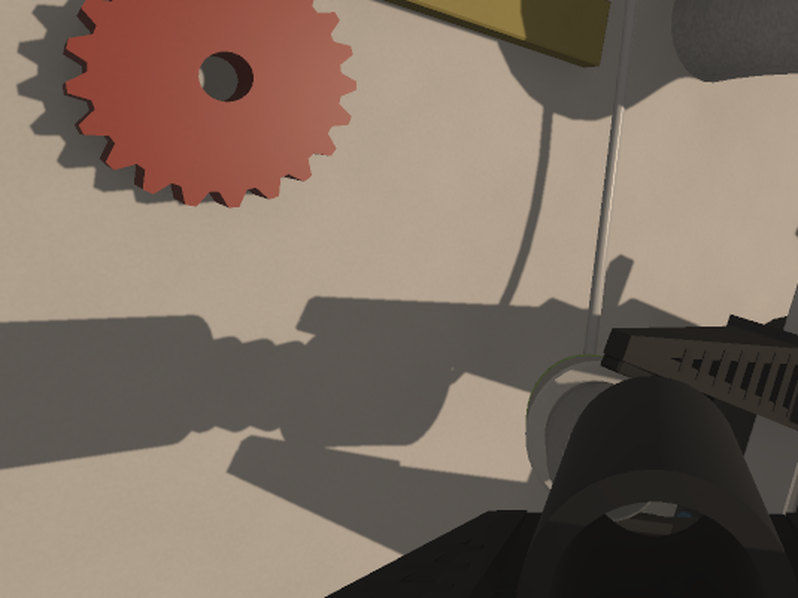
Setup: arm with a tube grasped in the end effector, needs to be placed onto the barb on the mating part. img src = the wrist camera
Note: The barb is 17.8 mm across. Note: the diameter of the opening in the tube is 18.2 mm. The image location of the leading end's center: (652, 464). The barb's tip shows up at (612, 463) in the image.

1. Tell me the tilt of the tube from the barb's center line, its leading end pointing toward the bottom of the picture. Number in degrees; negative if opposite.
-7.1
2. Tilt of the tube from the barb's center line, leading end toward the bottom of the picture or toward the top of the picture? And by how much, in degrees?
7.1 degrees up
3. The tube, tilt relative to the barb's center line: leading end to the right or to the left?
right
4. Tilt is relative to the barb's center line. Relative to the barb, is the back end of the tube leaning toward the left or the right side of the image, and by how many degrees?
Toward the left side, 8.5 degrees
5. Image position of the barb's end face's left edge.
(561, 463)
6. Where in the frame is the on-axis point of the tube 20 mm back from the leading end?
(654, 524)
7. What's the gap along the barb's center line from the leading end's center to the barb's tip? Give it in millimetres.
Hard to tell from nearly end-on: roughly 0 to 6 mm. A look from the side would settle it.
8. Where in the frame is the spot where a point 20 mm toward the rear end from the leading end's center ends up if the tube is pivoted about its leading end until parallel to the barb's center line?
(681, 499)
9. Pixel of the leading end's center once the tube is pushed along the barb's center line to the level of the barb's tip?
(650, 461)
